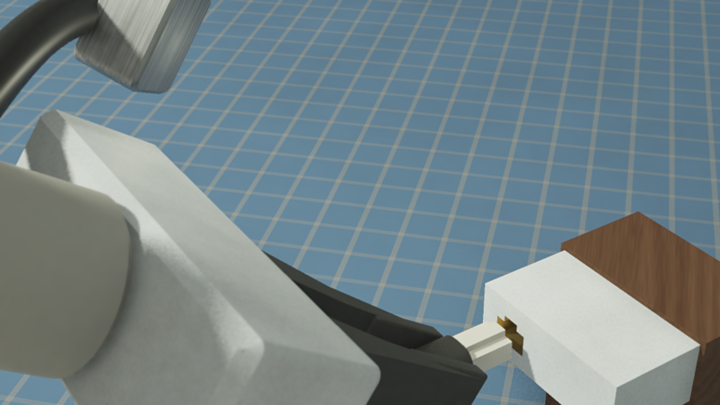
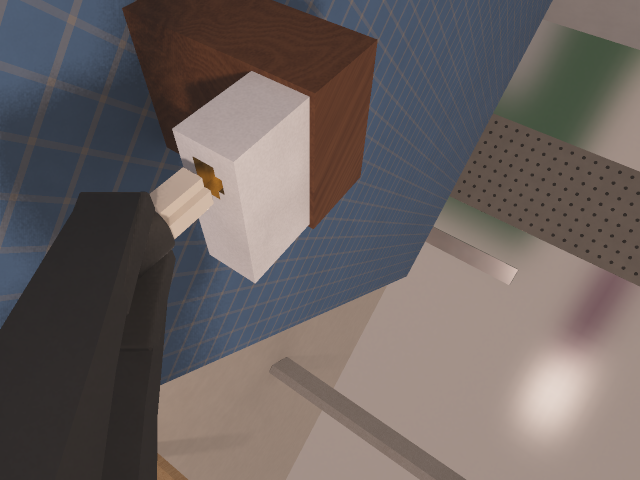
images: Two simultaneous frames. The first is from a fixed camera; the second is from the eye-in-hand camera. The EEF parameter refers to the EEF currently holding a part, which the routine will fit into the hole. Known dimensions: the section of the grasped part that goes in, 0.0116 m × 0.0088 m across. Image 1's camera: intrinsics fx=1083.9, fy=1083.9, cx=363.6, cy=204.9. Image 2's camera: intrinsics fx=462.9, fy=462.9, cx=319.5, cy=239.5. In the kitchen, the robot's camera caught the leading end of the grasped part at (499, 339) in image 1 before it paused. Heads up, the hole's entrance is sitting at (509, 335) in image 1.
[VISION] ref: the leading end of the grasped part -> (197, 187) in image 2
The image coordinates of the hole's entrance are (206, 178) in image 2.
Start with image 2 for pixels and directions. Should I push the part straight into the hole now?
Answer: Yes. It's lined up and straight, so push it straight in.
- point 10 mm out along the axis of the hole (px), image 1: (483, 347)
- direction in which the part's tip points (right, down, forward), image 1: [0.84, -0.30, 0.45]
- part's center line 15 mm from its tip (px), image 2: (155, 223)
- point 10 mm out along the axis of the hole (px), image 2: (180, 201)
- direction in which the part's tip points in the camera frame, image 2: [0.57, -0.65, 0.50]
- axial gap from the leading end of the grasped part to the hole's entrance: 4 mm
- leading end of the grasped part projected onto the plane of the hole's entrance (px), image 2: (207, 178)
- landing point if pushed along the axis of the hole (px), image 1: (509, 335)

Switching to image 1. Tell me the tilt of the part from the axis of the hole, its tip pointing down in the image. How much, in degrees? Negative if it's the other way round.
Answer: 0

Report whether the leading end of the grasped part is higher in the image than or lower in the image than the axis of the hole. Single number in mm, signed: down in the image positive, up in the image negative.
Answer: 0
